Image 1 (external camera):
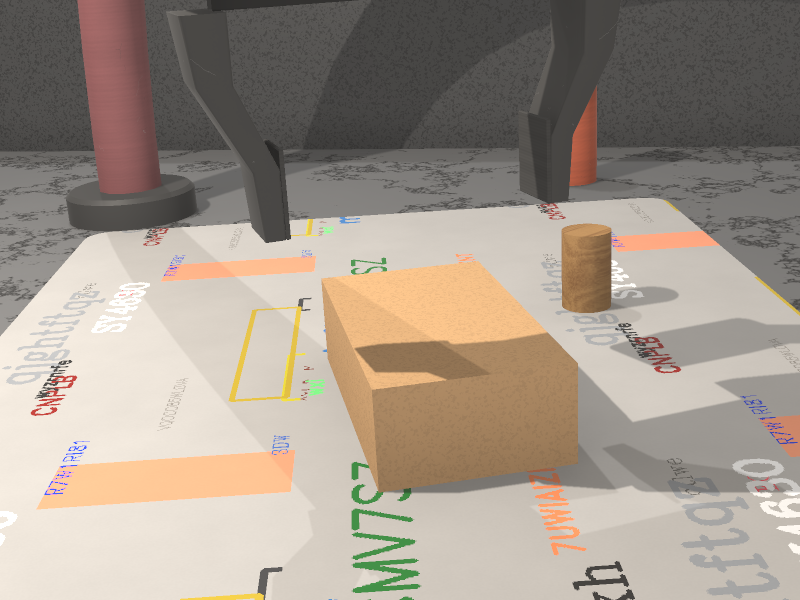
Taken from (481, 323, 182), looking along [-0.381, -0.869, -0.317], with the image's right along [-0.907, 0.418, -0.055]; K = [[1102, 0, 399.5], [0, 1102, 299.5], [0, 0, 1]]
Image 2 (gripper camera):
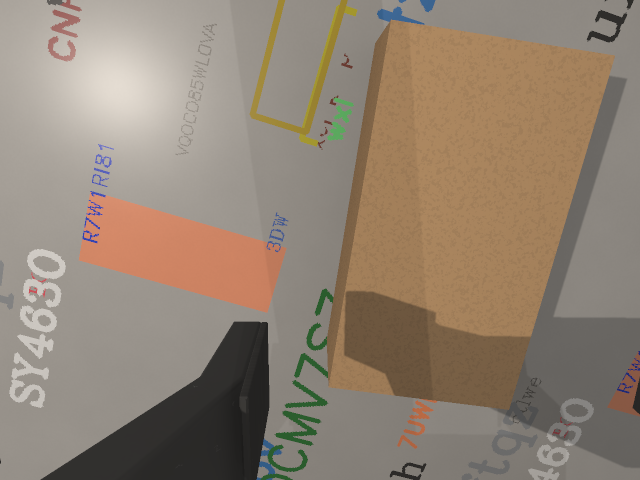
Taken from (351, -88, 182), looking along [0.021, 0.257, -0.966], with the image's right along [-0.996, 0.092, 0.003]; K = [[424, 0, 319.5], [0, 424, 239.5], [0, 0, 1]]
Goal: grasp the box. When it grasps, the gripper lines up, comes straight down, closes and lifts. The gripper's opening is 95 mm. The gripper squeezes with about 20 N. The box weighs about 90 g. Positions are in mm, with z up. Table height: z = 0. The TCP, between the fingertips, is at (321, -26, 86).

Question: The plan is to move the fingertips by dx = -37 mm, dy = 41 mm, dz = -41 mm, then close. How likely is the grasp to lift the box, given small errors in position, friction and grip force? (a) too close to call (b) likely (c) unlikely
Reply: c
